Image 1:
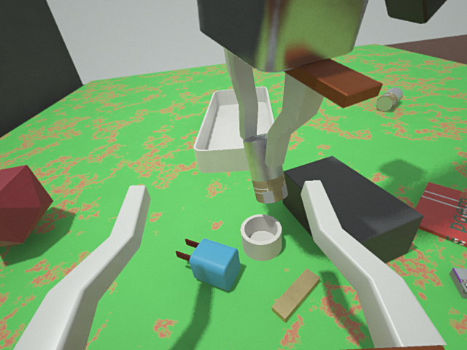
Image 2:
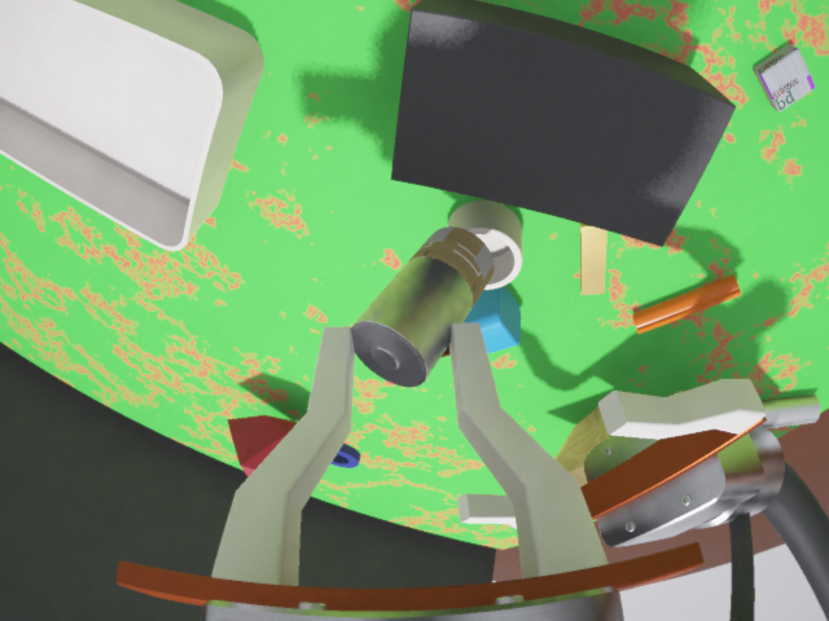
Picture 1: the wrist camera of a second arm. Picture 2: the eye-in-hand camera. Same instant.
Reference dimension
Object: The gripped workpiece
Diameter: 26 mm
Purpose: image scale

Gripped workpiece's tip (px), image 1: (271, 196)
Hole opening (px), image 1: (260, 228)
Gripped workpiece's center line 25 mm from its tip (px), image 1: (265, 167)
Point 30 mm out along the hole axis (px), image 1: (259, 200)
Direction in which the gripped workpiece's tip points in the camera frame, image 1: [0.24, 0.93, 0.28]
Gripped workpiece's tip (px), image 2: (460, 257)
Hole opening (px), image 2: (481, 260)
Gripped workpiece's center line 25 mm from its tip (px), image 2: (427, 301)
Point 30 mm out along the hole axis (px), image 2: (476, 314)
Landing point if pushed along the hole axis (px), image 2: (465, 225)
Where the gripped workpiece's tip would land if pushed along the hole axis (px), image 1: (272, 214)

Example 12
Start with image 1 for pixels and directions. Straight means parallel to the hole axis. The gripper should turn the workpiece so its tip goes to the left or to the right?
So the tip goes to the left.

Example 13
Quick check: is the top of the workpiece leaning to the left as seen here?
Yes.

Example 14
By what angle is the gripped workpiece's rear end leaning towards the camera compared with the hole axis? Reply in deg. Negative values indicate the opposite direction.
-16.5

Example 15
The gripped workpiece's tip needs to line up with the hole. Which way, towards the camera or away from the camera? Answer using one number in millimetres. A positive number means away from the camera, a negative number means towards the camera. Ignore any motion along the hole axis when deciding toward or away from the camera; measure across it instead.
-16

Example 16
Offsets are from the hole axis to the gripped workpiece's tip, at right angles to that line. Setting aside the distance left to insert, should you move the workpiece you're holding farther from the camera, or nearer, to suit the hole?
Nearer
